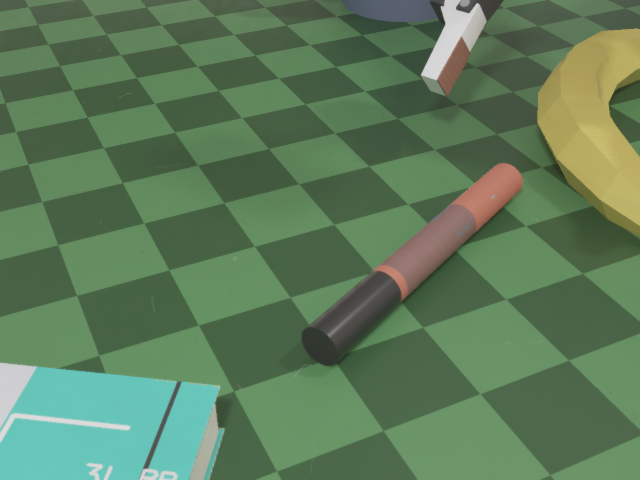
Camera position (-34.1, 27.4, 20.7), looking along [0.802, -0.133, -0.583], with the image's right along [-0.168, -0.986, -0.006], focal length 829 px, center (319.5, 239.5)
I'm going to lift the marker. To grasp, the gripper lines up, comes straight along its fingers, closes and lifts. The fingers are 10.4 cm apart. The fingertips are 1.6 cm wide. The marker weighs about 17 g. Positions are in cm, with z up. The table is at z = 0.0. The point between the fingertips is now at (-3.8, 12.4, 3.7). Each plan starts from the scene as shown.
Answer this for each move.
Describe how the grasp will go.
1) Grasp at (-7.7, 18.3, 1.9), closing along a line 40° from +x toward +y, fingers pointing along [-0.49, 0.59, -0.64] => It slips out of the fingers as they lift.
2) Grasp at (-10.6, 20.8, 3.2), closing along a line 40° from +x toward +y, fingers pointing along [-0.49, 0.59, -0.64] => The fingers miss it, and close on air.
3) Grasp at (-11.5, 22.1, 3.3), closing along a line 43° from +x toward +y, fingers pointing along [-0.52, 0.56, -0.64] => The fingers miss it, and close on air.
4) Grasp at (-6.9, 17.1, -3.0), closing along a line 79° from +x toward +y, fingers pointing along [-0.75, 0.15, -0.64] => A finger hits the banana on the way in.
